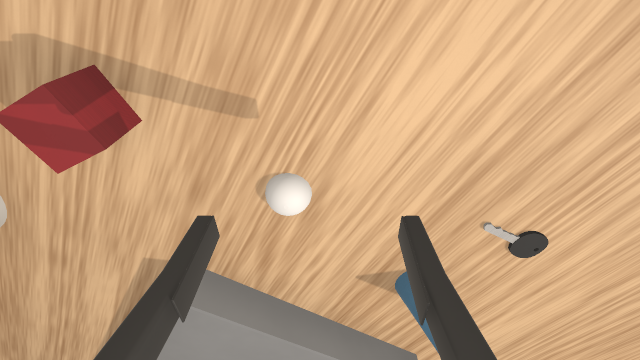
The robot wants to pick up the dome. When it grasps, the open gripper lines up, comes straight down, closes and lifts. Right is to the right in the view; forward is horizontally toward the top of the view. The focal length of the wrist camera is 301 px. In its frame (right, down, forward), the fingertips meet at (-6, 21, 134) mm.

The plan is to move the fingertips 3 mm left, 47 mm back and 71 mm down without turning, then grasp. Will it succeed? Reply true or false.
false

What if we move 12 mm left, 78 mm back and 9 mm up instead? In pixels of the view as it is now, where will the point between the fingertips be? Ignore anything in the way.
(288, 338)

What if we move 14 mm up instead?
(305, 249)

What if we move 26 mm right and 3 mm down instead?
(366, 222)
